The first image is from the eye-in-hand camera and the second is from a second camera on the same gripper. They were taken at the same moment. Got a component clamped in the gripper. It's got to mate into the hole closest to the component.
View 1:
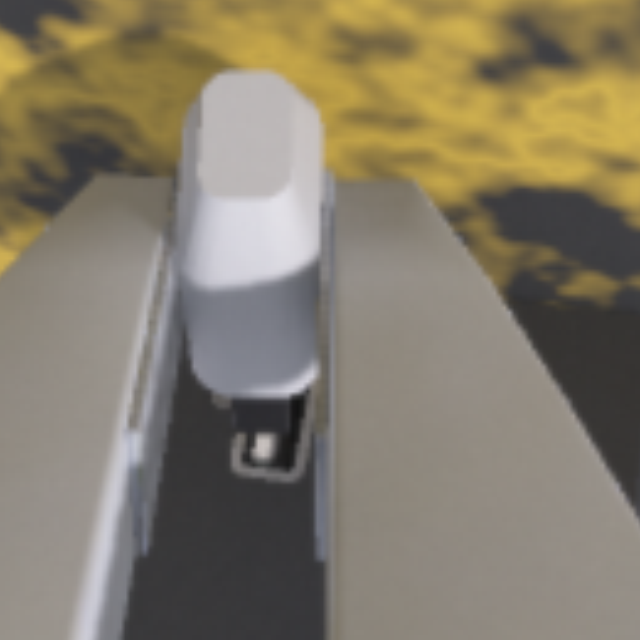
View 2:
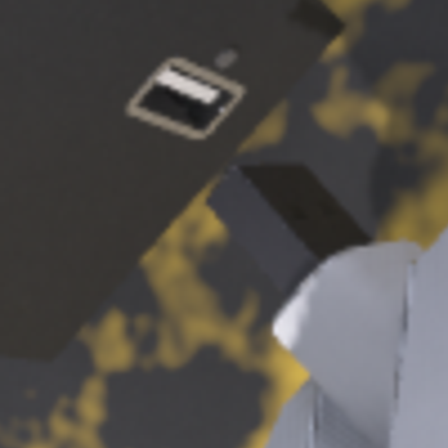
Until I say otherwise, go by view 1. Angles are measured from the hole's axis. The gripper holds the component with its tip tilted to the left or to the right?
The tip is tilted to the left.

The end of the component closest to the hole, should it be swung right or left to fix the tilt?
It should be swung right.
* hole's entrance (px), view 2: (187, 99)
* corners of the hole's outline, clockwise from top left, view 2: (170, 64), (237, 94), (203, 132), (134, 105)
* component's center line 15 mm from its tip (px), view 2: (366, 308)
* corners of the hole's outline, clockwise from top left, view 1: (265, 343), (317, 350), (293, 473), (239, 465)

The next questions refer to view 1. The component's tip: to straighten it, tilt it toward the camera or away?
Away, by 4°.

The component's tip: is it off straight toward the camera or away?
Toward, by 4°.

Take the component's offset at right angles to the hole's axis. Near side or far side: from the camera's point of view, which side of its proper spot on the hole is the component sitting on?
Near side

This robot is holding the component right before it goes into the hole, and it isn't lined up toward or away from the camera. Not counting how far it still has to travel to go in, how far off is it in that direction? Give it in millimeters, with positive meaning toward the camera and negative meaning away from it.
+1.2 mm

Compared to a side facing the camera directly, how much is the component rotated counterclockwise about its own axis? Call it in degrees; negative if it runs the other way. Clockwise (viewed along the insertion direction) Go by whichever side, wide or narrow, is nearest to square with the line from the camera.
-5

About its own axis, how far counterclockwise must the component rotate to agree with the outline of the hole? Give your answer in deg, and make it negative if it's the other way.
-10

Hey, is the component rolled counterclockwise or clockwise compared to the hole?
counterclockwise
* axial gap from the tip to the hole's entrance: 11.1 mm
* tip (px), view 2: (254, 180)
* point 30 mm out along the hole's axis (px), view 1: (240, 261)
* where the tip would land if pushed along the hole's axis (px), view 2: (179, 97)
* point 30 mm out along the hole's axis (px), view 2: (403, 334)
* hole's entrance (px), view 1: (279, 407)
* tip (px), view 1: (264, 373)
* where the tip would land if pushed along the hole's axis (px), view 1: (277, 420)
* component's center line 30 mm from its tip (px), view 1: (249, 174)
